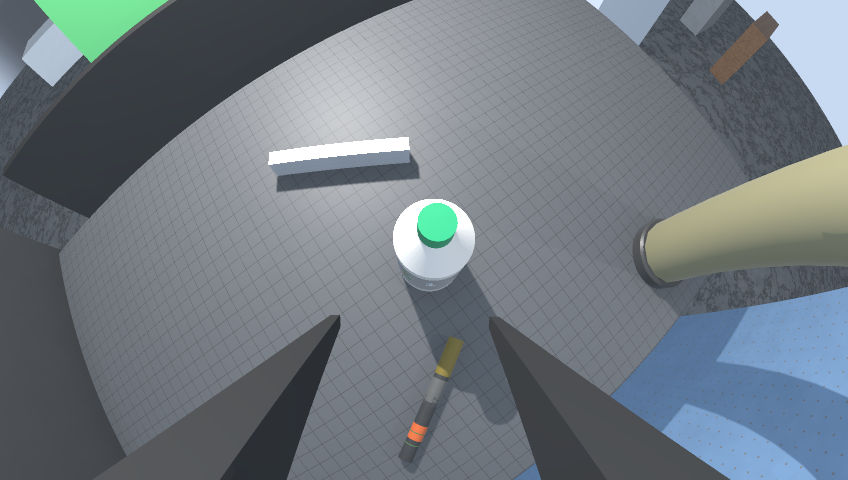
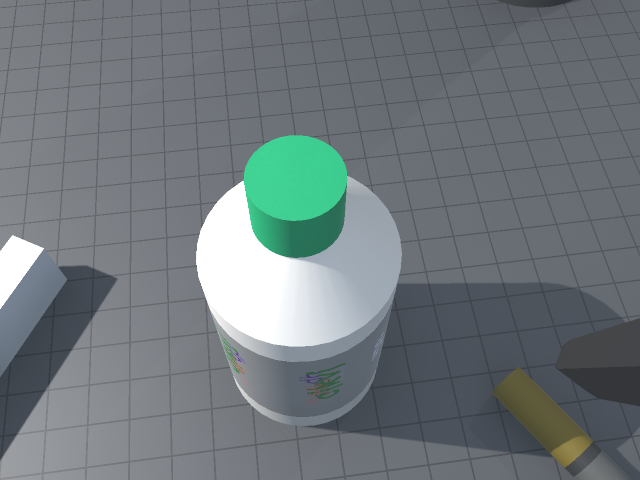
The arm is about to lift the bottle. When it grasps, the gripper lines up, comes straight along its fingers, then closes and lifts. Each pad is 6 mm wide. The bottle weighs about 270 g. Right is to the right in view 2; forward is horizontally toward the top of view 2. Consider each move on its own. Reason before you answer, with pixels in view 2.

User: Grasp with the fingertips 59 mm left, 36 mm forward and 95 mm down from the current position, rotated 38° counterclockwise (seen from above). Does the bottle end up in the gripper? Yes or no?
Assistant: Open fingertips: [264, 158] and [295, 358]
Their height above the table: 114 mm
Way in: clear.
The fingers overlap it by 27 mm from their tips.
Width at the pads: 30 mm
Once gripped, the pads press on it about 25° from head-on.
Weight: about 270 g
Center of mass: [301, 300]
The pads can hold that.
Answer: Yes

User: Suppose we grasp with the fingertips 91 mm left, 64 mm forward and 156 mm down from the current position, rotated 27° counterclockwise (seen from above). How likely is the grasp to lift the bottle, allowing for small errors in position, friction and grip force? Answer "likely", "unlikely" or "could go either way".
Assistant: Open fingertips: [196, 343] and [215, 191]
Their height above the table: 53 mm
Way in: a finger hits the bottle at [265, 277].
Answer: unlikely

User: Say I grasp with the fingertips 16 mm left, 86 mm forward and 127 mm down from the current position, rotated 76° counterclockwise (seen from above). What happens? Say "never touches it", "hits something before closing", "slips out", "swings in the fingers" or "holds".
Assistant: Open fingertips: [336, 124] and [475, 226]
Their height above the table: 82 mm
Way in: clear.
Between the pads: nothing. They close 21 mm to the side of it.
Answer: never touches it

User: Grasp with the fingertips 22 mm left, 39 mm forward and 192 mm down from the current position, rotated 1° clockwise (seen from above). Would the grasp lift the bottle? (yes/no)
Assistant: Open fingertips: [339, 425] and [413, 293]
Their height above the table: 17 mm
Way in: clear.
The fingers overlap it by 11 mm from their tips.
They only catch its edge, so the first finger pushes it aside.
Answer: no
